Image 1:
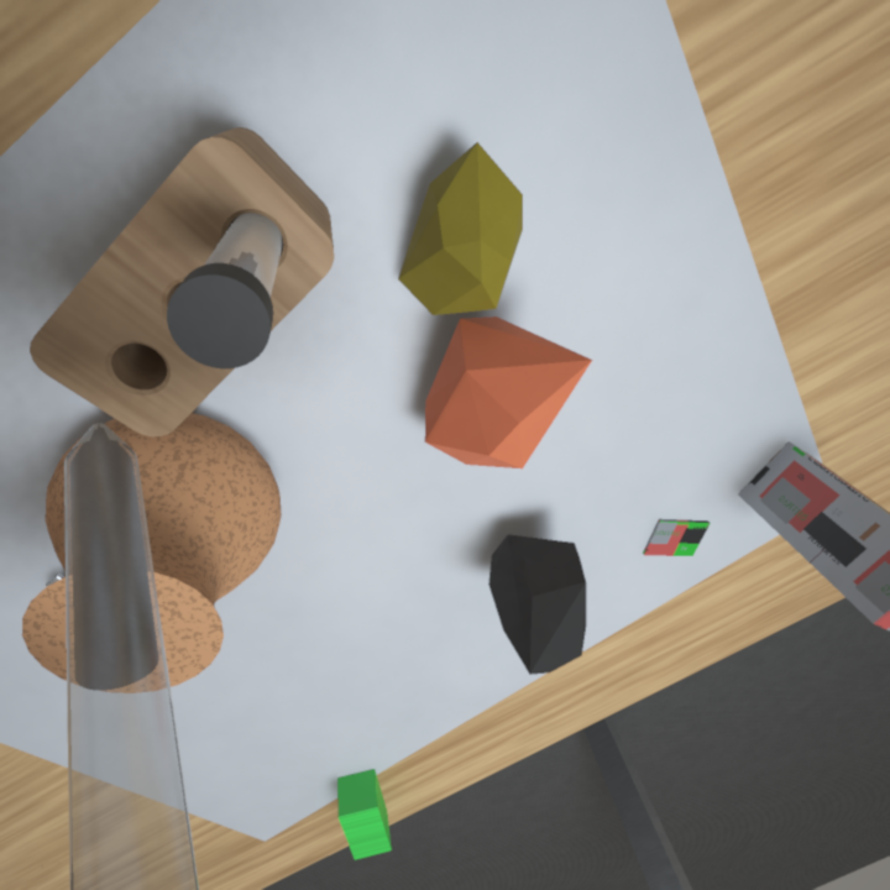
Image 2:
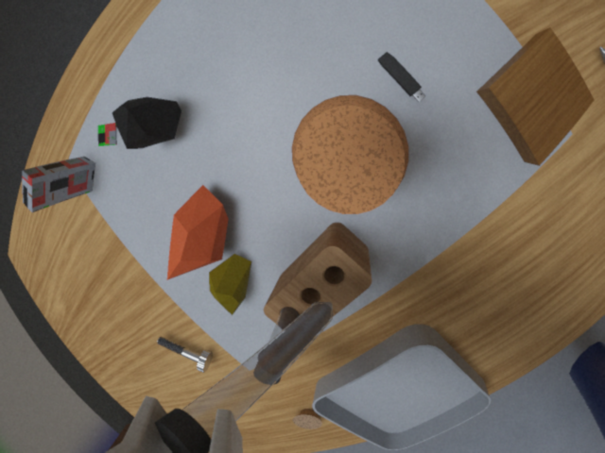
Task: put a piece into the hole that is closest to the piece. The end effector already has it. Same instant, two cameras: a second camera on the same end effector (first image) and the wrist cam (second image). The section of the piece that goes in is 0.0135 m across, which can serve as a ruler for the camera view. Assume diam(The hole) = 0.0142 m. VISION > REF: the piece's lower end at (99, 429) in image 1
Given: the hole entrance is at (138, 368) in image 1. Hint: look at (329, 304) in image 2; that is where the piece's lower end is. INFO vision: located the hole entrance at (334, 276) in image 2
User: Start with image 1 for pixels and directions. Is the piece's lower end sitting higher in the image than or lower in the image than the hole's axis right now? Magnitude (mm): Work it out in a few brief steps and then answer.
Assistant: Tip at (99, 429), hole at (138, 368)
Gap along the axis ≈ 34.0 mm
Pushed straight in, it lands at (138, 368)
Its miss has a component of 0.2 px toward the bottom of the picture
Scale that way ≈ 3.46 px/mm
Offset = 0.2 / 3.46 = 0.1 mm
Answer: lower, 0.1 mm
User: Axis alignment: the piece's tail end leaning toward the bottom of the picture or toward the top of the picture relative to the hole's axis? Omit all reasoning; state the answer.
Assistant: down
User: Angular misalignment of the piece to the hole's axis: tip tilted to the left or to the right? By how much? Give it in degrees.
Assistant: left, 16 degrees
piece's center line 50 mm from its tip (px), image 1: (113, 607)
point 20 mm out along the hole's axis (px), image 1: (117, 401)
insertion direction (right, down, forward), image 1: [-0.19, -0.52, 0.83]
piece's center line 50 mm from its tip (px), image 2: (285, 348)
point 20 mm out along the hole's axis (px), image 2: (331, 291)
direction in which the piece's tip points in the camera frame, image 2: [0.45, -0.14, 0.88]
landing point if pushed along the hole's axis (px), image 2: (334, 276)
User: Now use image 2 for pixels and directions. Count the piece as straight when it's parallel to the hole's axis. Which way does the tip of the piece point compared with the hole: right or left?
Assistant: Right
